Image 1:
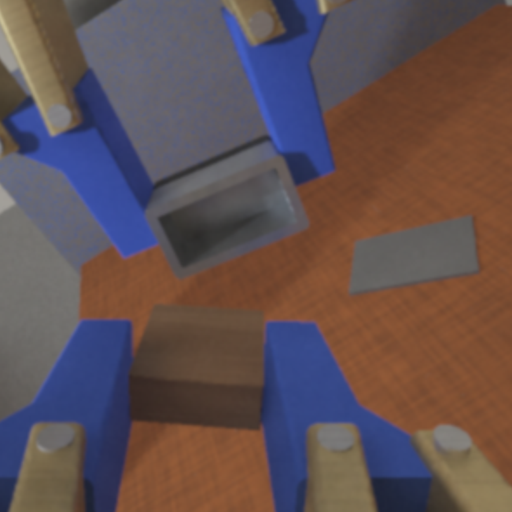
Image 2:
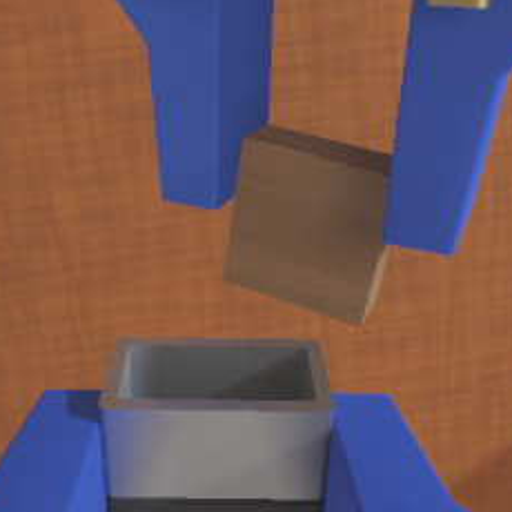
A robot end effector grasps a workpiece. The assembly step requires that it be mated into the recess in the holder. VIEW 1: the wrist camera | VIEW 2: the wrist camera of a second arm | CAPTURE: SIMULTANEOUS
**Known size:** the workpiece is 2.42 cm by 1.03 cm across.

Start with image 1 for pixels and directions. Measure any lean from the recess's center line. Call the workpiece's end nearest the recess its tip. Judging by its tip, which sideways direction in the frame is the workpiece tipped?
Right
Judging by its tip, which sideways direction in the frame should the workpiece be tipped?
Left
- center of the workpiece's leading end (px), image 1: (208,326)
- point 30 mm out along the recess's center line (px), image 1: (235,282)
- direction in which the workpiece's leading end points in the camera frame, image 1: [0.07, -0.36, 0.93]
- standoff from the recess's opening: 1.6 mm
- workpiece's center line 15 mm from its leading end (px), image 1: (201,368)
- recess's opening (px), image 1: (227,219)
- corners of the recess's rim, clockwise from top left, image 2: (128,344), (306,347), (316,401), (117,398)
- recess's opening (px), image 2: (217,371)
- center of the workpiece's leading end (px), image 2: (299,291)
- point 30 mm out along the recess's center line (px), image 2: (220,172)
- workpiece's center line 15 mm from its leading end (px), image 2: (315,210)
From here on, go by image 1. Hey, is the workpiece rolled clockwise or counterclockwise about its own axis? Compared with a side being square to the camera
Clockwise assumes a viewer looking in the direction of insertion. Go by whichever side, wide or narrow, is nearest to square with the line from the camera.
counterclockwise
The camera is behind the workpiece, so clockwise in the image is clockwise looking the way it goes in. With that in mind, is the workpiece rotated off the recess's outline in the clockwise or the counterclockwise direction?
It's rotated off in the clockwise direction.
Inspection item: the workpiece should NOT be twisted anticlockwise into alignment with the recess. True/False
False
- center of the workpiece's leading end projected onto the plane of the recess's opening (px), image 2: (298,299)
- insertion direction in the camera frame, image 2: [-0.02, 0.90, 0.43]
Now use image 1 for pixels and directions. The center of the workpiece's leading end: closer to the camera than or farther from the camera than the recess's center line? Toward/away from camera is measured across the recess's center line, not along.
farther
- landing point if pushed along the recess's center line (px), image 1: (208,322)
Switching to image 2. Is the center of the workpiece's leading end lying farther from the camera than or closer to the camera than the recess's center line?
farther
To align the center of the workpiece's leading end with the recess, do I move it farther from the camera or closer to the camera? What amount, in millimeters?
22.0 mm closer
